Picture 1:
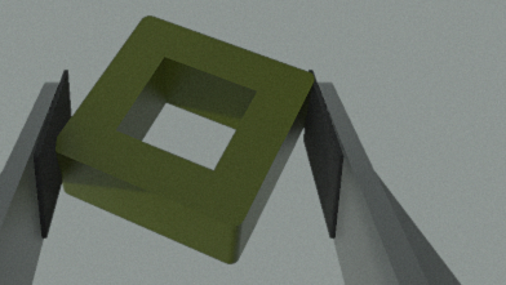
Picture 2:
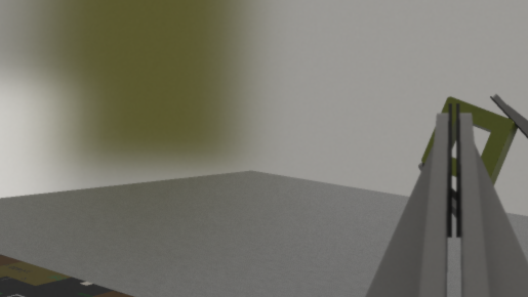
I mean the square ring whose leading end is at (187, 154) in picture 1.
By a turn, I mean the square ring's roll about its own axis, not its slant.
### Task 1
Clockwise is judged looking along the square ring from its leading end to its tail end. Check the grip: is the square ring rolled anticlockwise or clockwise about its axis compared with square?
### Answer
Anticlockwise

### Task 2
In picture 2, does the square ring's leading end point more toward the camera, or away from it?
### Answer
Toward

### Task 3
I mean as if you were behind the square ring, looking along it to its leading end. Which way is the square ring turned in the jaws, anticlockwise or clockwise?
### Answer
Clockwise
